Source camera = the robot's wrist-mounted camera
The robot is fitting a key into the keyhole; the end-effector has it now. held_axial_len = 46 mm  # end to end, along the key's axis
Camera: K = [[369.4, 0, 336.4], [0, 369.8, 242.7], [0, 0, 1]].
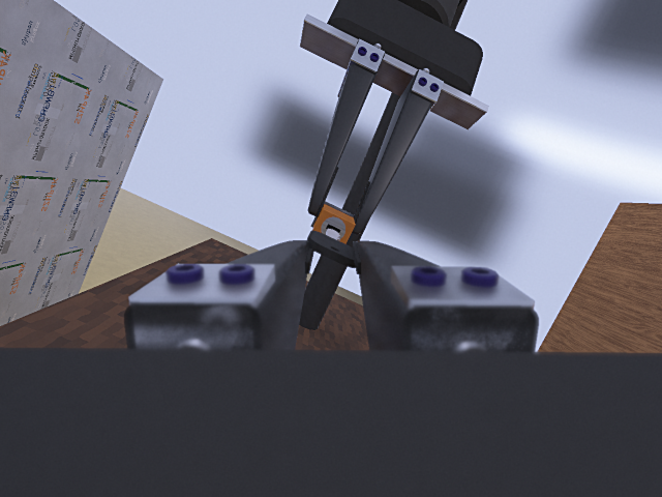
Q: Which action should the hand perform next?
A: It's lined up and straight, so guide it straight in.
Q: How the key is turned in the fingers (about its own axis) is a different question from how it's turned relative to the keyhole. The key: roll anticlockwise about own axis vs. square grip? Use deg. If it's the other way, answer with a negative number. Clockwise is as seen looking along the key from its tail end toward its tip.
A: -25
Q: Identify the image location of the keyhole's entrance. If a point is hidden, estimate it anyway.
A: (333, 229)
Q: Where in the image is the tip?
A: (333, 232)
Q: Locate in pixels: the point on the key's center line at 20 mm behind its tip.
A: (333, 240)
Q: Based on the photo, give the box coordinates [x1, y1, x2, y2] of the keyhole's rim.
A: [325, 223, 341, 234]
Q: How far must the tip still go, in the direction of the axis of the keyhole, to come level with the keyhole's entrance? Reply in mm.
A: Unclear from nearly end-on: probably 0 to 15 mm. A side view would settle it.
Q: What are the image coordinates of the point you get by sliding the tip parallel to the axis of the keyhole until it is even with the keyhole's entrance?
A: (333, 229)
